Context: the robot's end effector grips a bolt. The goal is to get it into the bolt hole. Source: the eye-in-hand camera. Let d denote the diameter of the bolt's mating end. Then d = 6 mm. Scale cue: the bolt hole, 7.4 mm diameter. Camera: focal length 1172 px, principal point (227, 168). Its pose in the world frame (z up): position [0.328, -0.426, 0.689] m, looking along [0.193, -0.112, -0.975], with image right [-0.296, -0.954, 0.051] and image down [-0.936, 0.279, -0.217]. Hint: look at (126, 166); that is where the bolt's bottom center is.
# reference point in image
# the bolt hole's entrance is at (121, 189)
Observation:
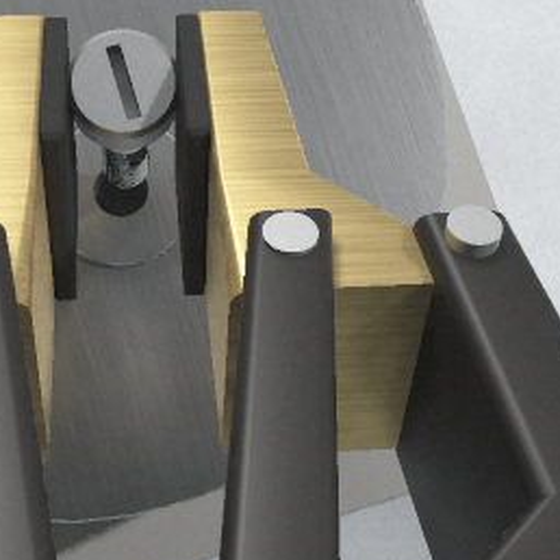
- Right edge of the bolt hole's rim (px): (148, 190)
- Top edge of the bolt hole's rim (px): (121, 163)
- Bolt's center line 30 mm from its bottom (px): (124, 102)
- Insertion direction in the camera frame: [-0.05, 0.22, 0.97]
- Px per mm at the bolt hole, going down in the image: 7.3
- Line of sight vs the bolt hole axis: 12 degrees
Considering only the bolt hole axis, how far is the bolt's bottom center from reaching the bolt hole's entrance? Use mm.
Can't tell exactly from nearly end-on: probably 0 to 11 mm. A look from the side would help.
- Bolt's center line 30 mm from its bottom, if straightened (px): (116, 103)
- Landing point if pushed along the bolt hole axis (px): (128, 177)
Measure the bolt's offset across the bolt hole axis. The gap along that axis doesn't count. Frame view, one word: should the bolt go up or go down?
down
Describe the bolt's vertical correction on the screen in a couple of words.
Move it down
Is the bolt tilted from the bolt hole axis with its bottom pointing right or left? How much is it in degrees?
Left, 2 degrees
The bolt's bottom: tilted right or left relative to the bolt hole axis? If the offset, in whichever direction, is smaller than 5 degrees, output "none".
none
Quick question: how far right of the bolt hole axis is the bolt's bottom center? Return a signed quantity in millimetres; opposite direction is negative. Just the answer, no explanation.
+1
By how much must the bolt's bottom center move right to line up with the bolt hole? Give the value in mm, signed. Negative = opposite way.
-1
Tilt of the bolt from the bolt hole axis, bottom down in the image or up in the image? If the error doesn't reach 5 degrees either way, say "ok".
ok
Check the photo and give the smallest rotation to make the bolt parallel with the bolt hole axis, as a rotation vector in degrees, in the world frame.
[-2, 0, 0]
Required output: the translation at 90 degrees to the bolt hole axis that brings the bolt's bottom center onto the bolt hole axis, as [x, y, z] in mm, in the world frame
[-1.4, 1.4, 0.0]
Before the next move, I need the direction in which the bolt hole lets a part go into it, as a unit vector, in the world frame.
[0.00, 0.00, -1.00]
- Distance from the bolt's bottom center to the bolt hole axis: 2 mm
